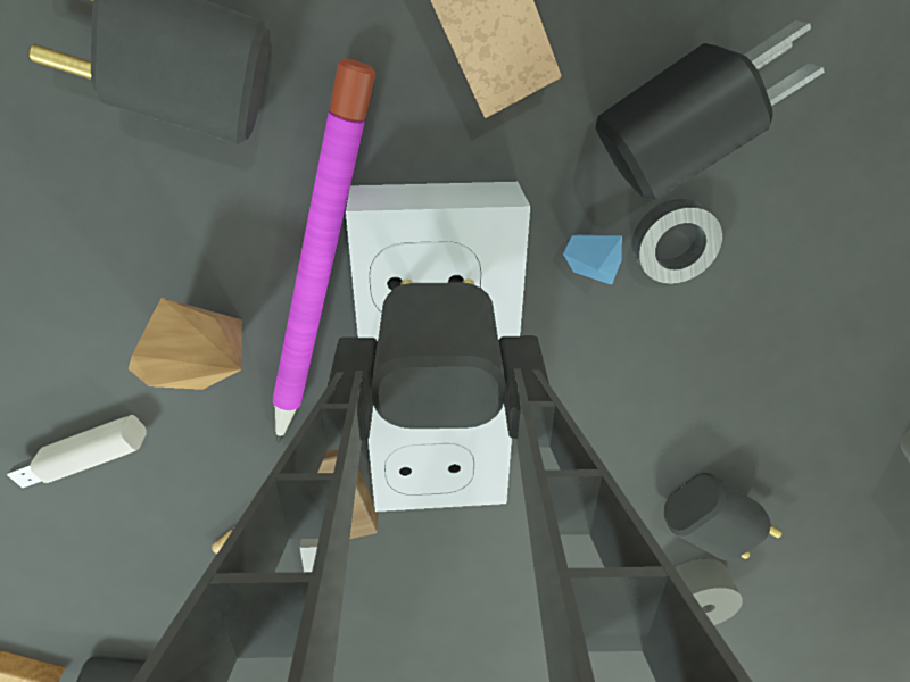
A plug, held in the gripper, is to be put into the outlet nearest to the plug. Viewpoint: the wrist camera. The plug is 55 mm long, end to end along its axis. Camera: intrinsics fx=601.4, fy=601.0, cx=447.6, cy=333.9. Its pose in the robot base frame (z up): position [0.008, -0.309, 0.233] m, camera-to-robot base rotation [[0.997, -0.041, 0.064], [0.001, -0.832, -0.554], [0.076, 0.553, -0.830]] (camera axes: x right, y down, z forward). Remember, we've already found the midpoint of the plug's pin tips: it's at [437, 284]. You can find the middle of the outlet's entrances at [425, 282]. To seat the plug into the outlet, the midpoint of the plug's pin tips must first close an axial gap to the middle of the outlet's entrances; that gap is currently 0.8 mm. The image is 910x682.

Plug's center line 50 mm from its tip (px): [438, 385]
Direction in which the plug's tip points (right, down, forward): [-0.02, -0.56, 0.83]
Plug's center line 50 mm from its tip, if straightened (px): [450, 383]
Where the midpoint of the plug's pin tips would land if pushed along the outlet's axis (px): [437, 283]
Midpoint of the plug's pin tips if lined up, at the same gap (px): [425, 284]
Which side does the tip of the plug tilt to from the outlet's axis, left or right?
Right
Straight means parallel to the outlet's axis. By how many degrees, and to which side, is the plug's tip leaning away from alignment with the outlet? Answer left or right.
3 degrees, right
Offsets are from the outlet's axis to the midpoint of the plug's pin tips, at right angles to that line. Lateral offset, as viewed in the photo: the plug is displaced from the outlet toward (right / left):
Right
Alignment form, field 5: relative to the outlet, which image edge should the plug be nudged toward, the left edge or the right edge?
Left edge
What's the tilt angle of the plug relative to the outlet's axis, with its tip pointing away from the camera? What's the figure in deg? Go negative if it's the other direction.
0
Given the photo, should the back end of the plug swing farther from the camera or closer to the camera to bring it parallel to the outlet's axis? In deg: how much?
0°
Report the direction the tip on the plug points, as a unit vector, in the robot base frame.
[0.06, 0.01, -1.00]
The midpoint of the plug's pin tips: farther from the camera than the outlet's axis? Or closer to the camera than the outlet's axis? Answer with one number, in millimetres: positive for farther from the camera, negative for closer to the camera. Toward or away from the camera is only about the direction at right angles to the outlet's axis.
0.5
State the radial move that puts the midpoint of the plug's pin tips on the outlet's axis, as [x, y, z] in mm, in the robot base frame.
[-3.7, 0.2, 0.0]
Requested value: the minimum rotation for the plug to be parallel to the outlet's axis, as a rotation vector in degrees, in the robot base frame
[0, 3, 0]
